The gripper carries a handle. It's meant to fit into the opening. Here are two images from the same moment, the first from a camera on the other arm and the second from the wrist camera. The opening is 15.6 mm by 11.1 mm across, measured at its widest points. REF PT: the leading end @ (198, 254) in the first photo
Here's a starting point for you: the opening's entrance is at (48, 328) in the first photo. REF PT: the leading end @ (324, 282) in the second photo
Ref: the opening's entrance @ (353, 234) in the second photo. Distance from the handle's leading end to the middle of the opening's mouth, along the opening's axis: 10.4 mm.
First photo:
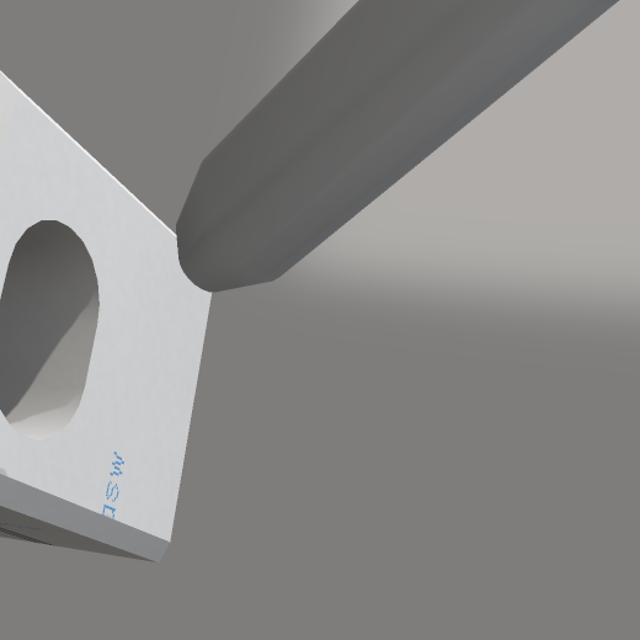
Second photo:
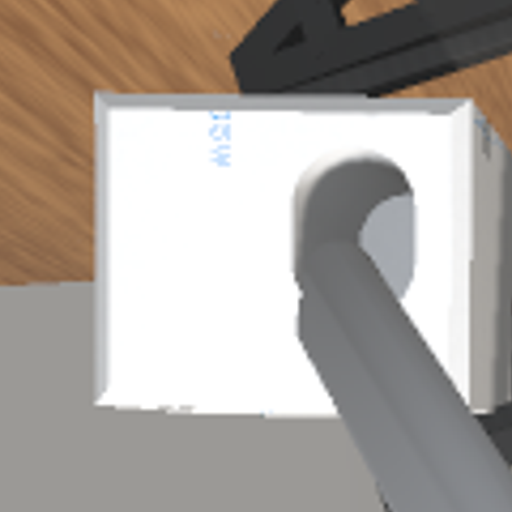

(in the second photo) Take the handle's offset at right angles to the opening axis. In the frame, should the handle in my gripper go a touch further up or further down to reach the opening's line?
up
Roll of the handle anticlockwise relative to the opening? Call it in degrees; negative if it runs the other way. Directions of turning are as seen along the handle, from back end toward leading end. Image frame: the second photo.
-8
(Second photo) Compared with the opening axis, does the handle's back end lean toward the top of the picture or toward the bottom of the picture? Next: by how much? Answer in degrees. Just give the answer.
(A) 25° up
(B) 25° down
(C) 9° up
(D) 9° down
B
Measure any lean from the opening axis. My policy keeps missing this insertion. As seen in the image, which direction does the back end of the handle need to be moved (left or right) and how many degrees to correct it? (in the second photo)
Left, 21 degrees
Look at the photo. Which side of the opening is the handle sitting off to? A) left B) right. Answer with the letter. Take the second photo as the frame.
A
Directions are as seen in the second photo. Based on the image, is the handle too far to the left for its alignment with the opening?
Yes
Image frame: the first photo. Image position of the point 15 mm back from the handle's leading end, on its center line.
(382, 85)
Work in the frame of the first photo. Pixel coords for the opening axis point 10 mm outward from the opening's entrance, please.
(175, 325)
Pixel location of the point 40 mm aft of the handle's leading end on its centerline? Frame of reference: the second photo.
(446, 486)
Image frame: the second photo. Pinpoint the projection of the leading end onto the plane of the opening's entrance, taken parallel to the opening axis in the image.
(346, 291)
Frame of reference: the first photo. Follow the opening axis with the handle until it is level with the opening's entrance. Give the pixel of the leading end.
(67, 265)
